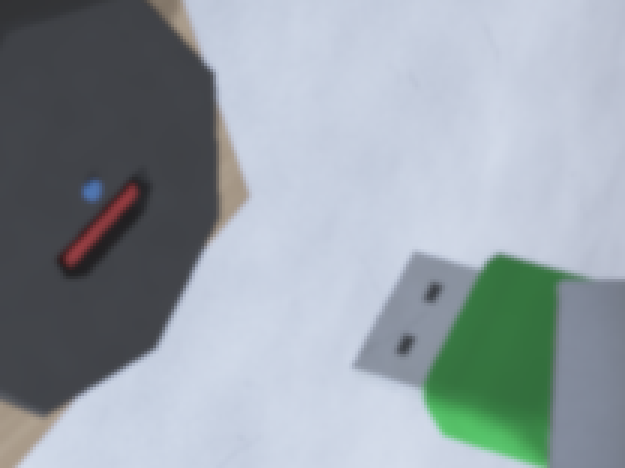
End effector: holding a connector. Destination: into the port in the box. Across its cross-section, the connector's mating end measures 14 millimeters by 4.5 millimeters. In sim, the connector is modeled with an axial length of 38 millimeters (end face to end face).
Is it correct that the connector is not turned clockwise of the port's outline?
Yes
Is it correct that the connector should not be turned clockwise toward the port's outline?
No
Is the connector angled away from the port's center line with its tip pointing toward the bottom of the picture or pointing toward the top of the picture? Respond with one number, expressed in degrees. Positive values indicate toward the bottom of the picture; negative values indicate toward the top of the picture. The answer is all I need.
3
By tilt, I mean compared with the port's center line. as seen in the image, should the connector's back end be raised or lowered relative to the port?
it should be lowered.
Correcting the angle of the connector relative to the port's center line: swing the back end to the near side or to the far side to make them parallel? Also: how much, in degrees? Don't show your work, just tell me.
1 degree to the far side
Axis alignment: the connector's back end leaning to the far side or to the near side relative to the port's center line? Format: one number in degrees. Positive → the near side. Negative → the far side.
1
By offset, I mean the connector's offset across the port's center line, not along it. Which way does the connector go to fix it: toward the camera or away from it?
Toward the camera, 5.0 mm.
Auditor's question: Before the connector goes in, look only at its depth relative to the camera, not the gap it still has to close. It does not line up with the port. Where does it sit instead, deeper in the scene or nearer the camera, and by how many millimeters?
Deeper in the scene, 5.0 mm
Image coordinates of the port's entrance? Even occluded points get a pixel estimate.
(108, 227)
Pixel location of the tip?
(387, 319)
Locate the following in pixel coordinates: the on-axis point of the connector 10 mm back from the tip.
(476, 346)
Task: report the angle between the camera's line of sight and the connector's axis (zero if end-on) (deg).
62
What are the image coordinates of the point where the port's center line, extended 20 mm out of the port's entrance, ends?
(274, 287)
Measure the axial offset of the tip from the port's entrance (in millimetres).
30.0
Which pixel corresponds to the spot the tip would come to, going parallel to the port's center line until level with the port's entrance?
(140, 229)
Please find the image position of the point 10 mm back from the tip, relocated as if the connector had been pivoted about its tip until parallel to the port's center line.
(476, 350)
